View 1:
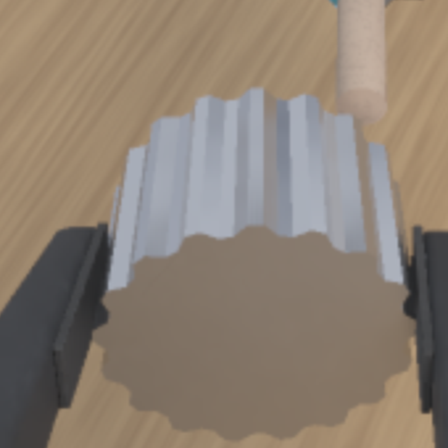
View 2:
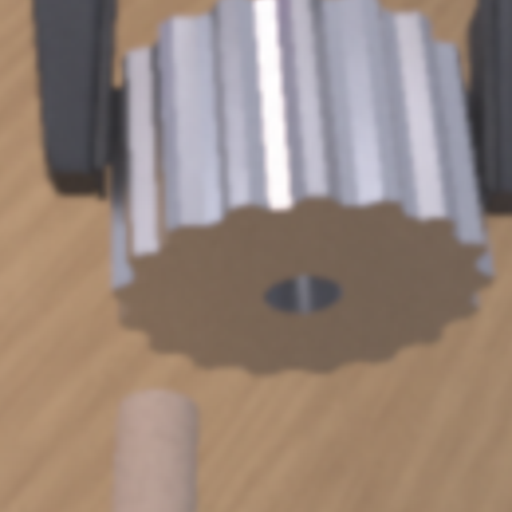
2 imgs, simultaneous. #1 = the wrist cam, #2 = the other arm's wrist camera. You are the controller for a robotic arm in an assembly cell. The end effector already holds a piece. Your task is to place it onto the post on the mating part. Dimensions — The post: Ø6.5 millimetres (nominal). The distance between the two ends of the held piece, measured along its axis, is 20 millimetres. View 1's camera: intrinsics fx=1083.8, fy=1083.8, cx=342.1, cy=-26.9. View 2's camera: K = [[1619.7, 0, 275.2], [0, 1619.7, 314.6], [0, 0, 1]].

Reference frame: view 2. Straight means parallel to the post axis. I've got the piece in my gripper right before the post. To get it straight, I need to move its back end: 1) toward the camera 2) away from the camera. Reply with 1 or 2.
2

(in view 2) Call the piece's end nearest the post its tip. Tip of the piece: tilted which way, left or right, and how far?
4° to the right

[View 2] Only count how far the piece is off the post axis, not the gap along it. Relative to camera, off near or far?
Far

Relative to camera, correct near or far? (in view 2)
Near

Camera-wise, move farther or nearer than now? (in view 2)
Nearer

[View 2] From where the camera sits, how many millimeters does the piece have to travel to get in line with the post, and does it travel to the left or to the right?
11.8 mm, to the left

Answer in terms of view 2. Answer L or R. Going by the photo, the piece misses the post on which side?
R

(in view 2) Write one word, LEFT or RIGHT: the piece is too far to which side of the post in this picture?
RIGHT
